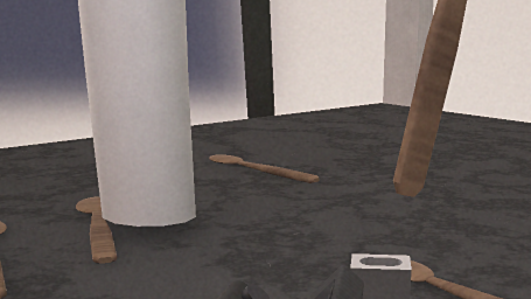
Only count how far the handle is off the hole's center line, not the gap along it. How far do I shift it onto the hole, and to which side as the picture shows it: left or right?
8.3 mm to the left

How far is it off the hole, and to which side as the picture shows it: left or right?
8.3 mm to the right

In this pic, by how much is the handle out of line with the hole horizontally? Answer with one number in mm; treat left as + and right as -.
-8.3 mm

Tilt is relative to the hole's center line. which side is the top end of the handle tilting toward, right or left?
right

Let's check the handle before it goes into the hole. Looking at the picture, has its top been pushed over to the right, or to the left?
Right

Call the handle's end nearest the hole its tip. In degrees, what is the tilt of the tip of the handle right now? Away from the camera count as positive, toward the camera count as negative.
-10°
